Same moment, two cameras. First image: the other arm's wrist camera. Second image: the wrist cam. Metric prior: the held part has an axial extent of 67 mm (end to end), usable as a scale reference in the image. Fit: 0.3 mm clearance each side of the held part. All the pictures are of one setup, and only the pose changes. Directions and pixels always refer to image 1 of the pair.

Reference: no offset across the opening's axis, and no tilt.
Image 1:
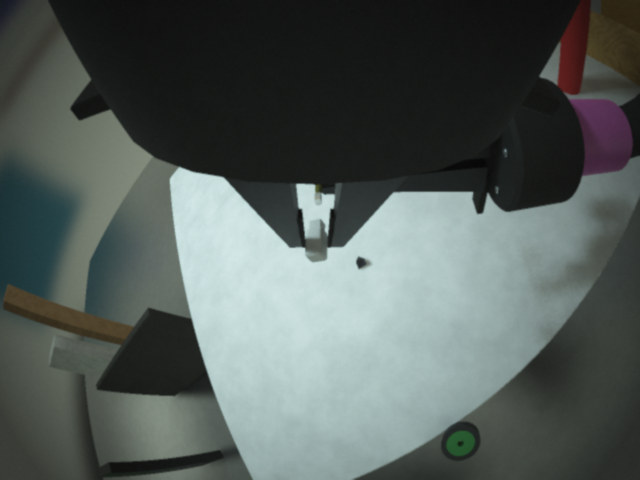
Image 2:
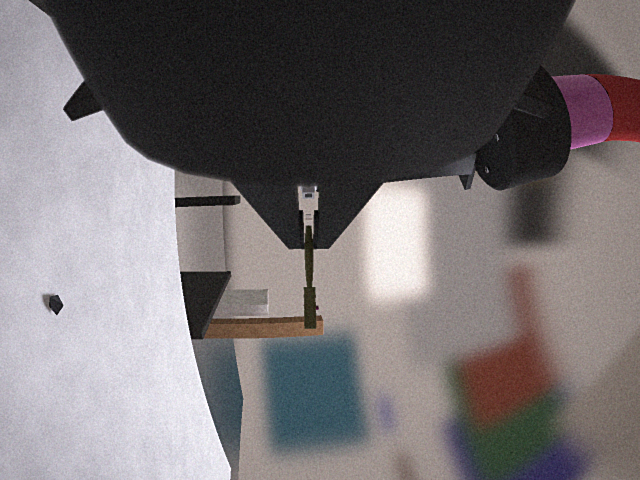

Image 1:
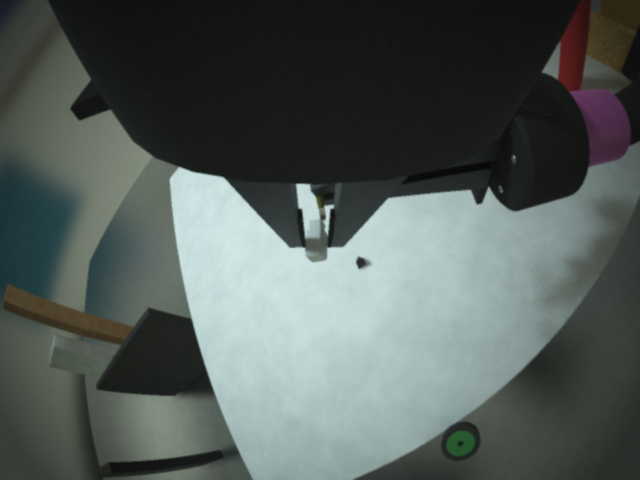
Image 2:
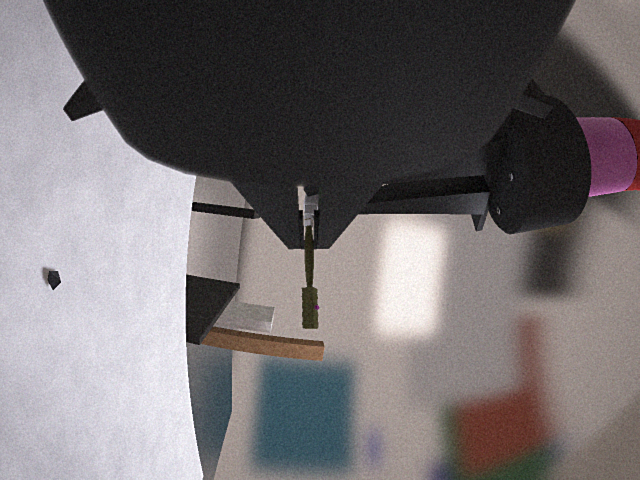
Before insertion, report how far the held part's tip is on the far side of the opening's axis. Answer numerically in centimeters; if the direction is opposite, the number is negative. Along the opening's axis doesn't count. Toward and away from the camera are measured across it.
-0.06
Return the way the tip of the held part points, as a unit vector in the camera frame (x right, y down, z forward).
[0.12, 0.92, -0.37]
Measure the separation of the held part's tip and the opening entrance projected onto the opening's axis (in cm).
0.13 cm

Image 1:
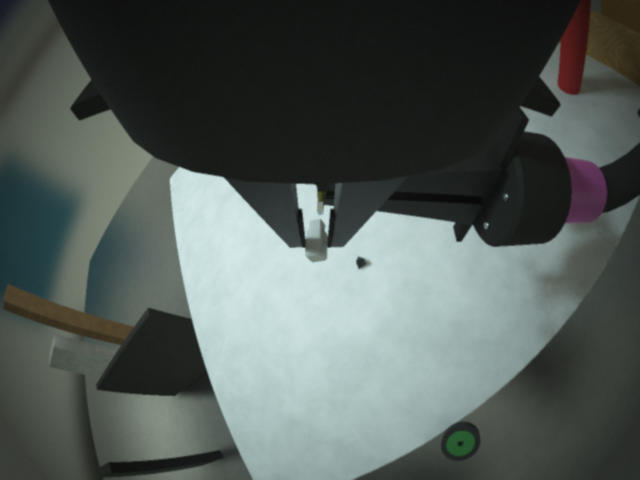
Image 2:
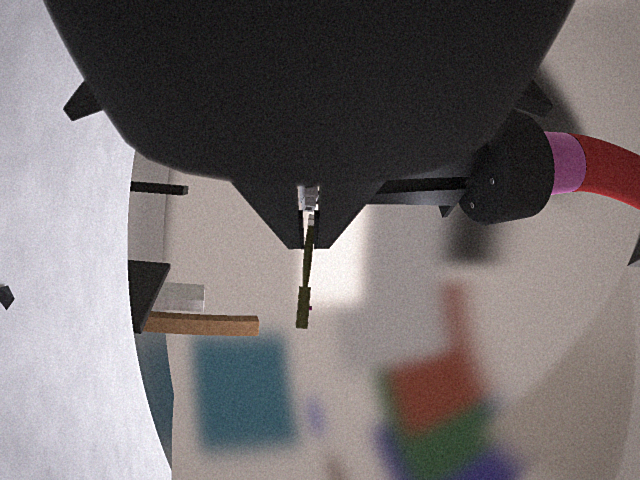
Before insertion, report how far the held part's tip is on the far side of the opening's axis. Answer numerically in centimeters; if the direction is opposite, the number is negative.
-0.20
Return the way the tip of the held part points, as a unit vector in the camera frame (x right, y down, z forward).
[-0.04, 0.83, -0.56]
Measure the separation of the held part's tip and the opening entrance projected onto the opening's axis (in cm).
0.57 cm
